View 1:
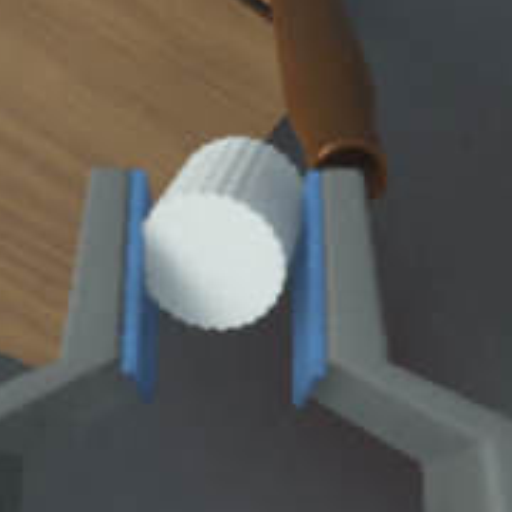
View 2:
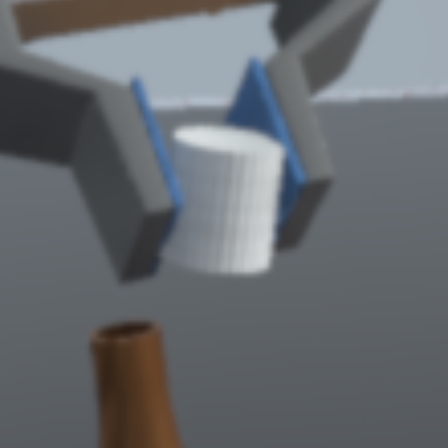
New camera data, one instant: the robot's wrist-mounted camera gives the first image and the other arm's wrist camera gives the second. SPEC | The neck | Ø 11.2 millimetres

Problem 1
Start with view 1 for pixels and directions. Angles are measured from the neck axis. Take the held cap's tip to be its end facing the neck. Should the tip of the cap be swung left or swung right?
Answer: It should be swung left.

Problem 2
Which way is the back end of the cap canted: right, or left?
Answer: It's canted left.

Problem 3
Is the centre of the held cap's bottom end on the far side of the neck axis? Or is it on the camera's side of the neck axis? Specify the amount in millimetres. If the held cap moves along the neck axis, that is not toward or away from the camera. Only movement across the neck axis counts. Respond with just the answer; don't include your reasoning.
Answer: Camera's side, 4.0 mm

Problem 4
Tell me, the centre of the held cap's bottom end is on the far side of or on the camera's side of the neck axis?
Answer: Camera's side

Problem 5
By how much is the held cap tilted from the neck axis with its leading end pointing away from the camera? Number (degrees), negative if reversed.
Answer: 9

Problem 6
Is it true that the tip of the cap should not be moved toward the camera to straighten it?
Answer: No

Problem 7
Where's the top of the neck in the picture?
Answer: (349, 177)

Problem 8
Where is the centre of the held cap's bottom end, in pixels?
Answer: (241, 198)

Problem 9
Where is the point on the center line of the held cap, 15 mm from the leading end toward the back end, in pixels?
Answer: (216, 249)

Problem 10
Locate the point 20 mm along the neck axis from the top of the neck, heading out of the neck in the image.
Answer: (370, 258)

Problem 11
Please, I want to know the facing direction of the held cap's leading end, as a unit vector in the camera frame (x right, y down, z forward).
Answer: [0.21, -0.45, 0.87]

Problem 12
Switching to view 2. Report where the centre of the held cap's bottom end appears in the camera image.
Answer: (214, 257)

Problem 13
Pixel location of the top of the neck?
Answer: (124, 330)

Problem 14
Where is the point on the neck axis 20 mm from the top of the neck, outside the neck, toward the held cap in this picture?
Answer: (108, 201)

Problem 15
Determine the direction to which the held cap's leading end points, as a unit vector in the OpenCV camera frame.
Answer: [-0.12, 0.98, 0.17]

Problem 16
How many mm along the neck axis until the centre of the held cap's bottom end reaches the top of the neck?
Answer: 8.6 mm

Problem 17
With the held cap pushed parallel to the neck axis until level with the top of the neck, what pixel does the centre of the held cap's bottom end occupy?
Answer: (220, 311)

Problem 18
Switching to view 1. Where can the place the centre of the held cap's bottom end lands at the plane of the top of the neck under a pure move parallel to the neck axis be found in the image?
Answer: (240, 167)
